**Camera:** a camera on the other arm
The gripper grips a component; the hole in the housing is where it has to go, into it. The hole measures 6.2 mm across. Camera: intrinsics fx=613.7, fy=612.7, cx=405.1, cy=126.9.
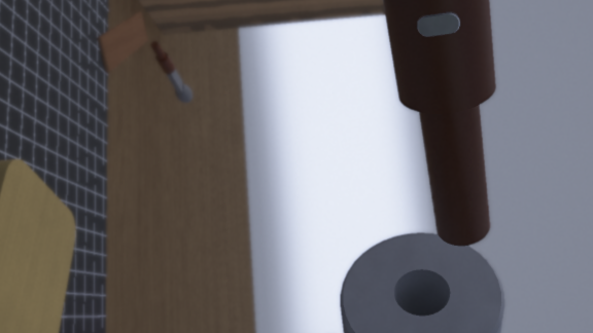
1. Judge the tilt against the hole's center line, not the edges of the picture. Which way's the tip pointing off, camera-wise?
Toward the camera.
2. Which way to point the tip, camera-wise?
Away from the camera.
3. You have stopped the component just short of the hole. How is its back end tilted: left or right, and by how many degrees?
Left, 8.1°
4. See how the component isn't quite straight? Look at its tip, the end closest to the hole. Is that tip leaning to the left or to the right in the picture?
Right
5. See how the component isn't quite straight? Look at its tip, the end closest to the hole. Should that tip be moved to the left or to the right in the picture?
Left
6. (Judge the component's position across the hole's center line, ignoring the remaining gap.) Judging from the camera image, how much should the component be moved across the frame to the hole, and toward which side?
4.1 mm toward the left
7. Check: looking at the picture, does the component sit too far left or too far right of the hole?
Too far right
